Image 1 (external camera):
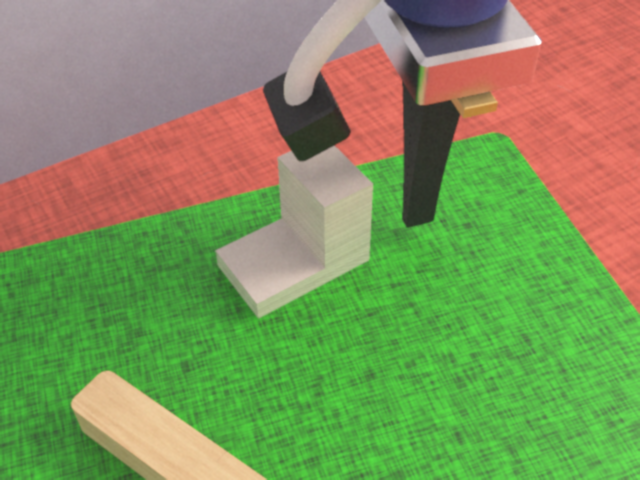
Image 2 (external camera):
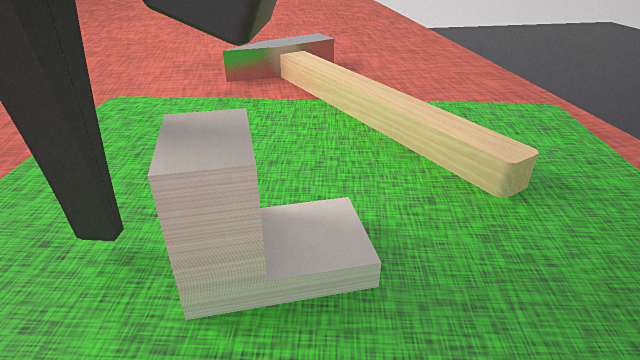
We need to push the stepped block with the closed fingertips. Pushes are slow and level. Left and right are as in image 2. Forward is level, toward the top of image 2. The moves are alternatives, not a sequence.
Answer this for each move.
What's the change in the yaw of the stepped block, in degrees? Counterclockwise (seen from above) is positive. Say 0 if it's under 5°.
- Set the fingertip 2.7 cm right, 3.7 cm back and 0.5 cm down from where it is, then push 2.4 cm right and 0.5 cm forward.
16
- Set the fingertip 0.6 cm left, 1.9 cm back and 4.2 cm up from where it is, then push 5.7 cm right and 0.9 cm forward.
0
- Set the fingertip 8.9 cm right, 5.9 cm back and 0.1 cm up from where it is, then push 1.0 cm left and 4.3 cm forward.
15
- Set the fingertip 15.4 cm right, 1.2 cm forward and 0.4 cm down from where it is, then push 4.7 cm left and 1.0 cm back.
0
